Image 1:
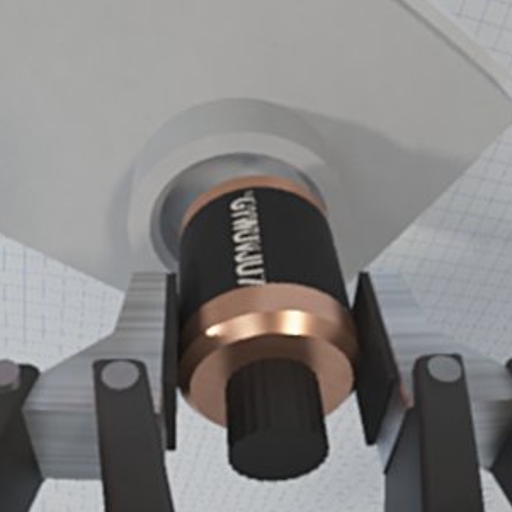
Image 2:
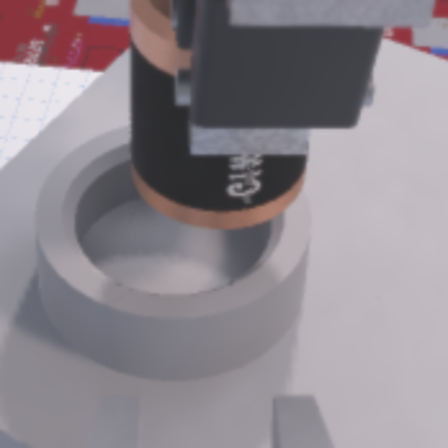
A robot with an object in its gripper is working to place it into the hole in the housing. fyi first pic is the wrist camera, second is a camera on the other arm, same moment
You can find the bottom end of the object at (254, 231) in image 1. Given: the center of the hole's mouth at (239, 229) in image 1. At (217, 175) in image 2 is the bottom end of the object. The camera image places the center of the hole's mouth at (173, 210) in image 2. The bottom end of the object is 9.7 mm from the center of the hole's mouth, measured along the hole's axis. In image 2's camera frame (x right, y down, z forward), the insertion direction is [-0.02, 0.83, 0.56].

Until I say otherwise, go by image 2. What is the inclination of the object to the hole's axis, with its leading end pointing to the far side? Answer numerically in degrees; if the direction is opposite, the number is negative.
0
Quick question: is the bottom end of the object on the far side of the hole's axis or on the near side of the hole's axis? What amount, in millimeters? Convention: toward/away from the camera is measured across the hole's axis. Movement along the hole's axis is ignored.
Near side, 1 mm
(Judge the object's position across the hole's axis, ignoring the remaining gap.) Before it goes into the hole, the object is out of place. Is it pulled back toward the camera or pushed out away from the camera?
Pulled back
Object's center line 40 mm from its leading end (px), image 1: (273, 401)
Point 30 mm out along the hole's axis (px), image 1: (248, 336)
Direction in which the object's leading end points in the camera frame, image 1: [0.01, -0.65, 0.76]
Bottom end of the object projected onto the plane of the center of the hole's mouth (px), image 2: (215, 218)
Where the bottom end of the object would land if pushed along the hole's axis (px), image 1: (250, 202)
